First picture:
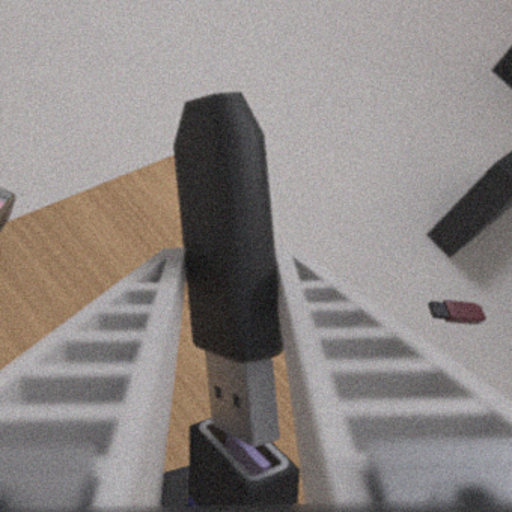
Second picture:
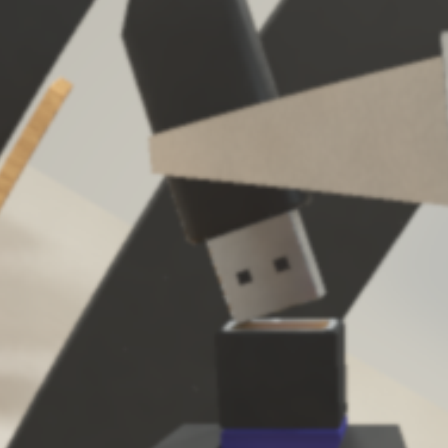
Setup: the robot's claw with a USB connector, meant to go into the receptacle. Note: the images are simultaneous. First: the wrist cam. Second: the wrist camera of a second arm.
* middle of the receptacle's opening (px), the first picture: [242, 444]
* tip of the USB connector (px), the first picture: [244, 432]
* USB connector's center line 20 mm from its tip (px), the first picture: [231, 293]
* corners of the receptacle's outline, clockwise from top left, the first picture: [204, 426], [234, 415], [283, 463], [252, 477]
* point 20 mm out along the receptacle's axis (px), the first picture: [247, 319]
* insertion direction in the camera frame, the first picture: [-0.03, 0.95, 0.32]
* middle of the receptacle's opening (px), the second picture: [280, 325]
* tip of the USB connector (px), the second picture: [280, 309]
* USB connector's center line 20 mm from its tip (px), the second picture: [231, 166]
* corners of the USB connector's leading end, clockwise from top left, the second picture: [235, 326], [243, 321], [326, 293], [319, 298]
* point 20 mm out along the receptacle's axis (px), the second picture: [275, 172]
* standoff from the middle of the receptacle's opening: 2 mm
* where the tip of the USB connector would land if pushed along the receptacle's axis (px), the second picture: [281, 324]
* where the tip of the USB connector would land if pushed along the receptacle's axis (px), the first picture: [244, 444]
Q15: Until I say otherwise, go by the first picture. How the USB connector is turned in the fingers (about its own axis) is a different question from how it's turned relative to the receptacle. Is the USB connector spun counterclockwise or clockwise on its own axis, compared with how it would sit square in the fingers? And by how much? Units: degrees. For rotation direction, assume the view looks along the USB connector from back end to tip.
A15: 29 deg counterclockwise
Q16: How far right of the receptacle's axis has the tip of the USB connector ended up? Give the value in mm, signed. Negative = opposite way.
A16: 0
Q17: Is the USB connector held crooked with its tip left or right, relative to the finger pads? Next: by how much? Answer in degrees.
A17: 5 deg right
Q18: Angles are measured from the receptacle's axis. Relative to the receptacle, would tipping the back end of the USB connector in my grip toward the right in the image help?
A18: Yes
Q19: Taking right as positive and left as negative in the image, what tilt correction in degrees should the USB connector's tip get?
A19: -8°
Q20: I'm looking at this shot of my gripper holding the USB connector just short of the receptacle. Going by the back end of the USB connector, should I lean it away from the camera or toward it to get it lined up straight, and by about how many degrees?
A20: Toward the camera, 16°
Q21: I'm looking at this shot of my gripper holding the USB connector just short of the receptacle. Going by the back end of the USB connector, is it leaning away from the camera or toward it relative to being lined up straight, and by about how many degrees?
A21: Away from the camera, 16°
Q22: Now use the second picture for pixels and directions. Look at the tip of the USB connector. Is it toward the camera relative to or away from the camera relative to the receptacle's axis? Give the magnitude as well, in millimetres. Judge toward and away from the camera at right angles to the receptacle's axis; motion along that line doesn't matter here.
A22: 0 mm
